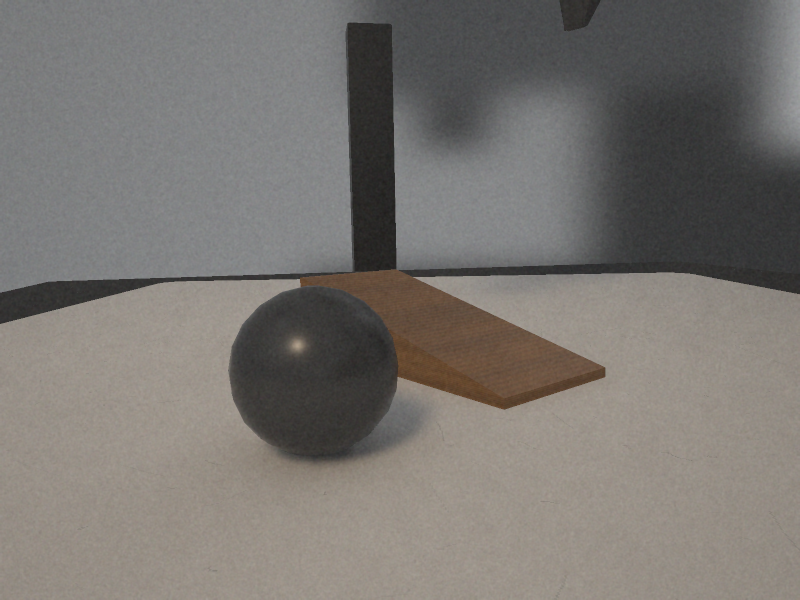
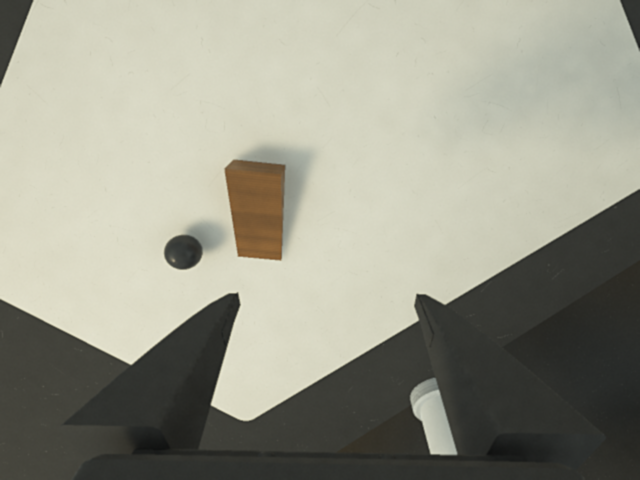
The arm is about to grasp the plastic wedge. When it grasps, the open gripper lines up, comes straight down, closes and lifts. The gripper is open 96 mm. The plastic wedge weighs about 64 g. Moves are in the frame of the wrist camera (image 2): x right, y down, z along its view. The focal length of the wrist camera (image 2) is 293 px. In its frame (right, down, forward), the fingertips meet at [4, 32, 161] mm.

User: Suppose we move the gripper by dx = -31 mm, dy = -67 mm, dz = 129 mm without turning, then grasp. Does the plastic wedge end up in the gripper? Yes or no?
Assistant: No

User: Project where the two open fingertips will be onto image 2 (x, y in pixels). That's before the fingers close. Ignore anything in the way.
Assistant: [243, 204] and [340, 204]

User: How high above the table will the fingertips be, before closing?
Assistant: -10 mm

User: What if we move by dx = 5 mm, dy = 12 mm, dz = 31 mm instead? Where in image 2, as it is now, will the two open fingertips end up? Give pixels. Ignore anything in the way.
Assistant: [260, 306] and [407, 308]
